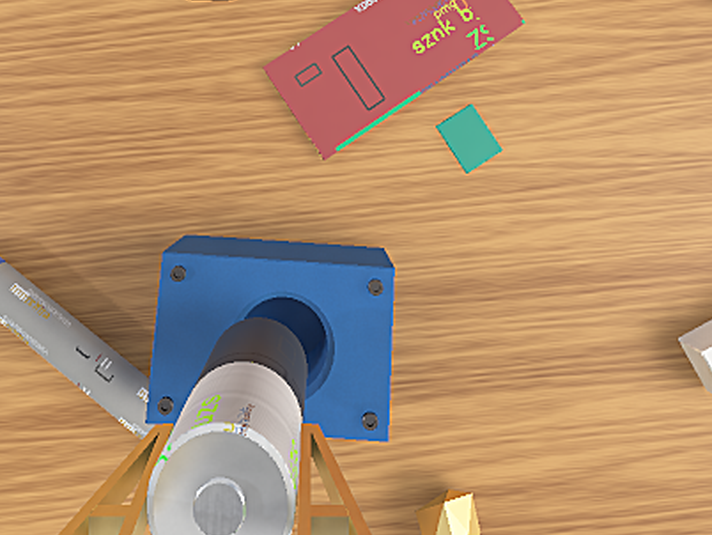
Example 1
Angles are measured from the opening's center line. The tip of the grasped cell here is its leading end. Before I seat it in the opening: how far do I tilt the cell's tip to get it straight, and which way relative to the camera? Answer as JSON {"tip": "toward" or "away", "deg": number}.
{"tip": "away", "deg": 2}
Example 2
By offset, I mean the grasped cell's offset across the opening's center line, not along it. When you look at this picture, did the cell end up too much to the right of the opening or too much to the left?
left
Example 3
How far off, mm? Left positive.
5.0 mm
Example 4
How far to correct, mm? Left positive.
-5.0 mm
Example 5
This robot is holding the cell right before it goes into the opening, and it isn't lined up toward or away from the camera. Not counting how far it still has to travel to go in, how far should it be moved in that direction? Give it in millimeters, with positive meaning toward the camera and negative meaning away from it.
+1.8 mm
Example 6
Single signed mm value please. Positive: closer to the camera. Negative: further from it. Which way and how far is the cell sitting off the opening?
-1.8
